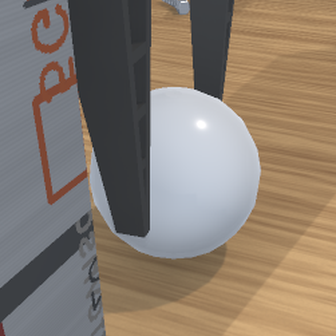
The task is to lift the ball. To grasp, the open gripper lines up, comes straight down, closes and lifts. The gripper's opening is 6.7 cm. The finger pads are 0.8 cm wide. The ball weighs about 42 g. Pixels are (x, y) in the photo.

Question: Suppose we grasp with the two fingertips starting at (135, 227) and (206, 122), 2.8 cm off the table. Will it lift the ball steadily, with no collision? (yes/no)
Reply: yes
